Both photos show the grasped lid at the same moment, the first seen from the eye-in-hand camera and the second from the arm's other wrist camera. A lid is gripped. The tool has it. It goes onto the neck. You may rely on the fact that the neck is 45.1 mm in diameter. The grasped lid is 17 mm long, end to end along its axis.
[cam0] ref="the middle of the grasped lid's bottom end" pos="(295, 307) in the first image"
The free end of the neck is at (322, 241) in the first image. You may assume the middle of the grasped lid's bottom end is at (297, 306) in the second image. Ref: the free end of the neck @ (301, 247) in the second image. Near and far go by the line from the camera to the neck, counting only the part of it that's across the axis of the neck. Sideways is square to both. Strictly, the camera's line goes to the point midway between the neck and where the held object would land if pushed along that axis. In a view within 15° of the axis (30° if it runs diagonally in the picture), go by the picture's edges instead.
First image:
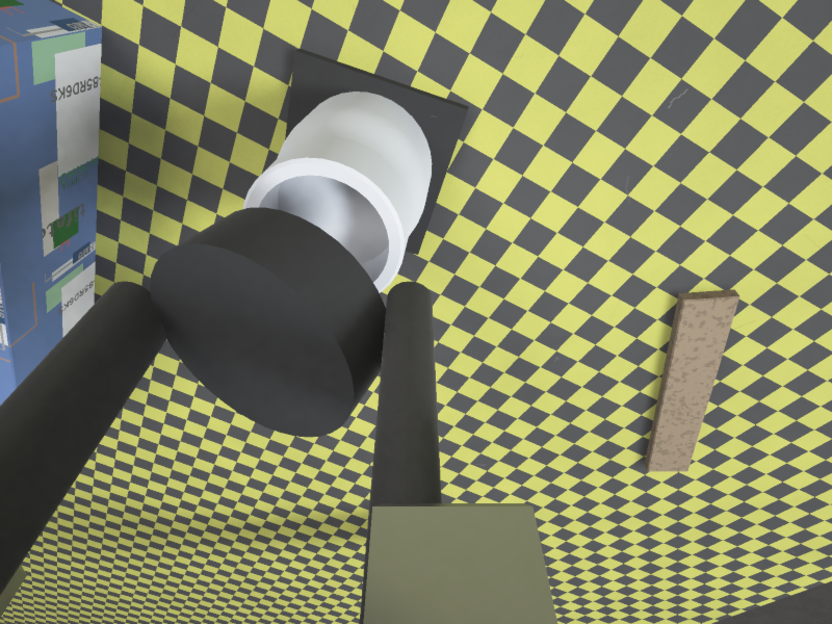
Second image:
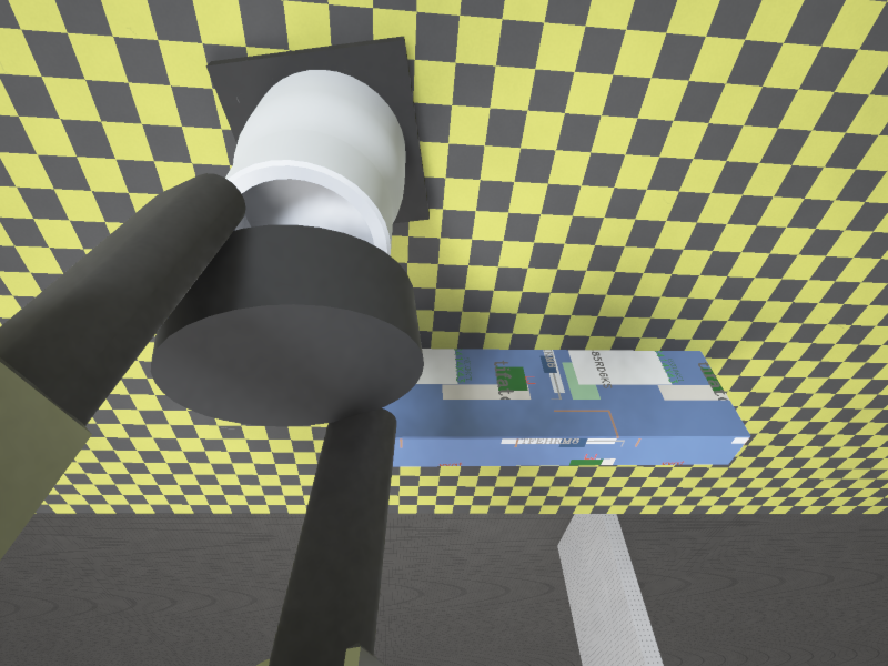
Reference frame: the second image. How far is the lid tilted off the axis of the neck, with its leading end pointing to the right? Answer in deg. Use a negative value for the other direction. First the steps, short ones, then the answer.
Leading end at (297, 306)
10 mm back along its center line: (297, 347)
If it were straight, that would be at (288, 339)
The difference has a component of 10.7 px to the right
At about 5.16 px/mm, that's 10.7 / 5.16 = 2.1 mm
Its rear end leans asin(2.1 / 10) = 12° that way, so its leading end points to the left
Final answer: -12

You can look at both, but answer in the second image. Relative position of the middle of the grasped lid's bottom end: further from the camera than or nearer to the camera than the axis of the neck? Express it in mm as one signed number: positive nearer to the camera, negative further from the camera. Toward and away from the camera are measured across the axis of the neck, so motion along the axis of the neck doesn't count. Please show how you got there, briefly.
The second image: leading end at (297, 306), neck at (301, 247)
The first image: leading end at (295, 307), neck at (322, 241)
Let g be the gap along the axis, d the offset away from the second image's camera, and s the offset to the right in the second image
s ≈ 2.9 mm
In the second image it looks 12.2 mm out along the axis: 0.58 g + 0.81 d - 0.02 s = 12.2
In the first image it looks 16.7 mm out along the axis: 0.55 g - 0.21 d + 0.81 s = 16.7
Solving: g = 25.0 mm, d = -2.8 mm
Final answer: +2.8

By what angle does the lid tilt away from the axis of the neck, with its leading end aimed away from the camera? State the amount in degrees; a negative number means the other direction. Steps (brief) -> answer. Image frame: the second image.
If it were straight, the lid would be seen about 42° from end-on
It's seen about 55° from end-on
Its rear end leans 55 - 42 = 13° further from the camera, so its leading end points nearer to the camera
Final answer: -13
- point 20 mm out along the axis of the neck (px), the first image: (300, 281)
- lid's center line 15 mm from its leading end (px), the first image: (254, 346)
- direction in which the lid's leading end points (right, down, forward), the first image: [0.39, -0.56, 0.73]
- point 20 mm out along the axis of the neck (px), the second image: (285, 297)
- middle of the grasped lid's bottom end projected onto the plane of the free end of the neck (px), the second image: (315, 242)
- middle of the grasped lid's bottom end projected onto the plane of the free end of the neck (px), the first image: (323, 253)
